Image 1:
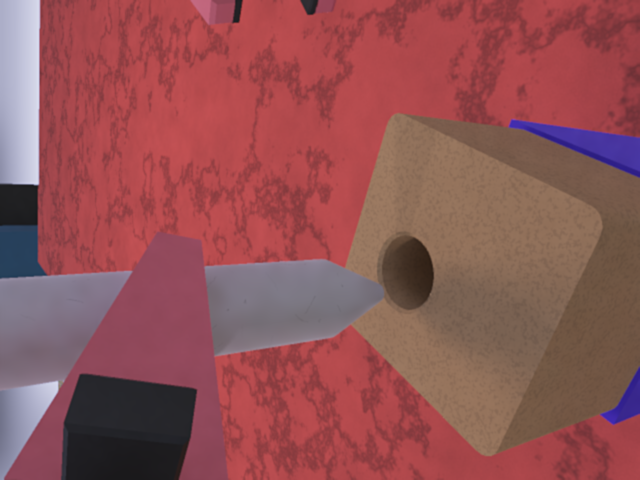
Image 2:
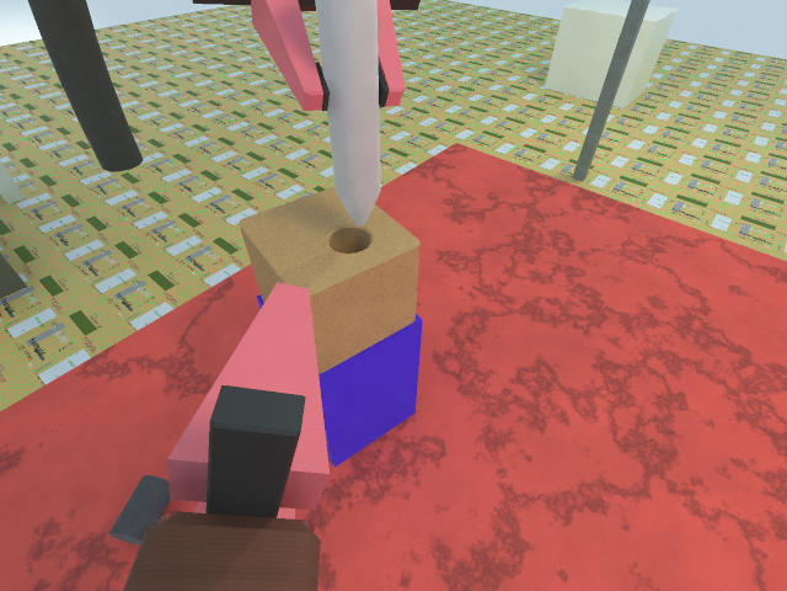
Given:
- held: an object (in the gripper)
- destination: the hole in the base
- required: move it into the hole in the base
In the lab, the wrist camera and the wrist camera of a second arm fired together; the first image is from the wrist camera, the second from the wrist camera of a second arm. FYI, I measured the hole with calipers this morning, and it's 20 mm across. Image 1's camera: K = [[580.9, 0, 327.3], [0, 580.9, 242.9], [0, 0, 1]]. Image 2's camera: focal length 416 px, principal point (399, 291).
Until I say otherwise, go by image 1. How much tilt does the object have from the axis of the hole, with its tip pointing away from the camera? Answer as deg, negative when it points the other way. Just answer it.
0
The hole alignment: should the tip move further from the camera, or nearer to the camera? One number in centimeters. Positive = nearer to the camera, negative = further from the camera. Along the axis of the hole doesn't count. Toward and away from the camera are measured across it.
0.37
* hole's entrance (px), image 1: (403, 272)
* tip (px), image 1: (377, 292)
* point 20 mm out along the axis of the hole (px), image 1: (344, 277)
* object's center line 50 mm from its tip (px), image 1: (200, 312)
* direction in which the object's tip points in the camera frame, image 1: [0.81, -0.03, 0.58]
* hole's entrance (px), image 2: (349, 238)
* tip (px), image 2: (360, 223)
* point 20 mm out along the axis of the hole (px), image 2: (346, 201)
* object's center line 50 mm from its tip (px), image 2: (353, 112)
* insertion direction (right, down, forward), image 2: [-0.01, 0.71, 0.70]
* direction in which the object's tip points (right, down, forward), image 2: [-0.01, 0.71, 0.70]
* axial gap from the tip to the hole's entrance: 0.65 cm
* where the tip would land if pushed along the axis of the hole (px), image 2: (361, 234)
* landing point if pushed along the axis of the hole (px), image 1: (396, 290)
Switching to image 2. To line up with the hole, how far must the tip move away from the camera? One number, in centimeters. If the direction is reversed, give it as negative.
-0.24
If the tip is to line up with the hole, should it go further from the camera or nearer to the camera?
nearer
